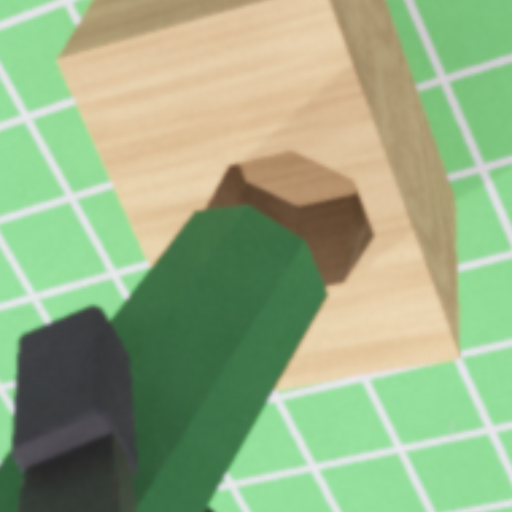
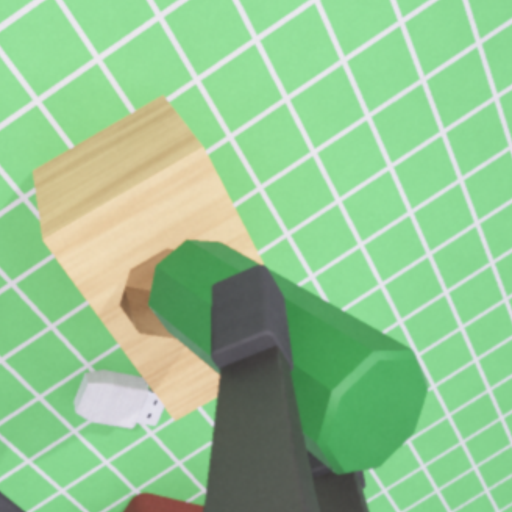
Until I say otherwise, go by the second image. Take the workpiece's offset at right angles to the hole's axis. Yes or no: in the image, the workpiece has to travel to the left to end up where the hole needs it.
Yes
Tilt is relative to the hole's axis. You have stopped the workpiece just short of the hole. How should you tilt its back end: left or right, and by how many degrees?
Left, 17°
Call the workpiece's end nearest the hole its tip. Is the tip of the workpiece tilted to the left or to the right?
The tip is tilted to the left.
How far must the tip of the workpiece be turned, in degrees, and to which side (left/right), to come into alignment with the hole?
17 degrees, right
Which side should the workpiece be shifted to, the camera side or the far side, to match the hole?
The far side, 4 mm.
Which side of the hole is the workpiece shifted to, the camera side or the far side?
The camera side, 4 mm.
